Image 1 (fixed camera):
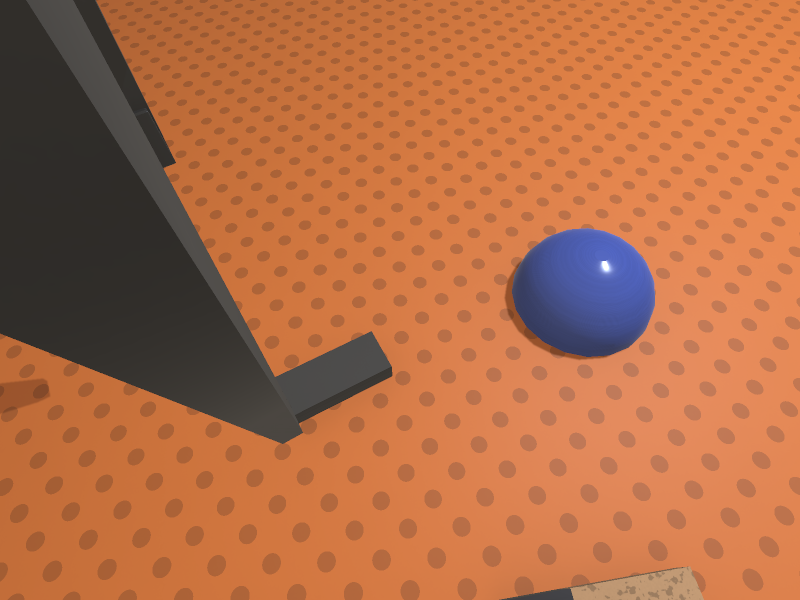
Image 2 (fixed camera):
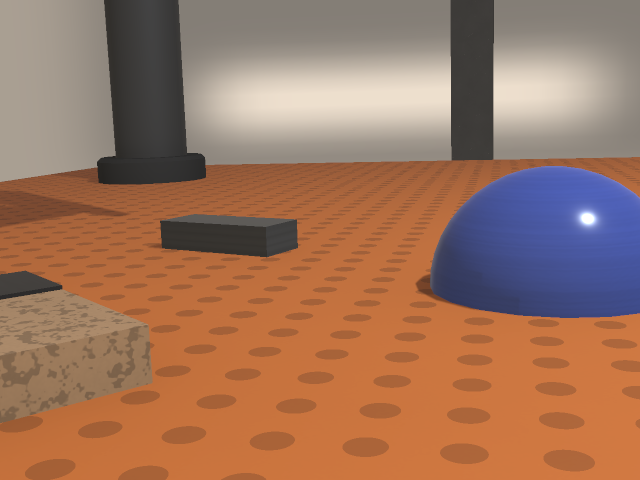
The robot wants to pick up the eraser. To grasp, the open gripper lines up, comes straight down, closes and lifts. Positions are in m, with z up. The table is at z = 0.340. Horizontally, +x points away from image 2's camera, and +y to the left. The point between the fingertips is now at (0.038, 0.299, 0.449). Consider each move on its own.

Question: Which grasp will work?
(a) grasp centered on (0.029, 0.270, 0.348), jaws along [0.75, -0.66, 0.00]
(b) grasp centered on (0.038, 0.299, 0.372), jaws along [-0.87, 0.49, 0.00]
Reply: (a)

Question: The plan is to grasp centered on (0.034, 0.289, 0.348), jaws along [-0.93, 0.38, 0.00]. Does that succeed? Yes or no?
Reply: Yes

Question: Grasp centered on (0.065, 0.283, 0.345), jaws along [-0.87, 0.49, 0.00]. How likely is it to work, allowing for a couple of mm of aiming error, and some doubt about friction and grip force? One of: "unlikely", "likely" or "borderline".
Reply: unlikely

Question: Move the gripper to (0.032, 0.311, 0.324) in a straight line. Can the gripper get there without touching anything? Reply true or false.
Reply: false

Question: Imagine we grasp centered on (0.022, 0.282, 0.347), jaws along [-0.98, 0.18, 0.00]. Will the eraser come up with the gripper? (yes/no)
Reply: yes

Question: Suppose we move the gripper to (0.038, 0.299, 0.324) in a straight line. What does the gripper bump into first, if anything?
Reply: The table
